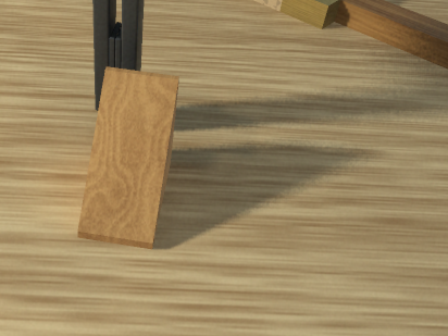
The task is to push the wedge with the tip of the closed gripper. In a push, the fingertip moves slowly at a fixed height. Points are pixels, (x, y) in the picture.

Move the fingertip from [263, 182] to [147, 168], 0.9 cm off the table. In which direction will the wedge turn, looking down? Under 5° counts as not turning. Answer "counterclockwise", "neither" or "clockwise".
neither
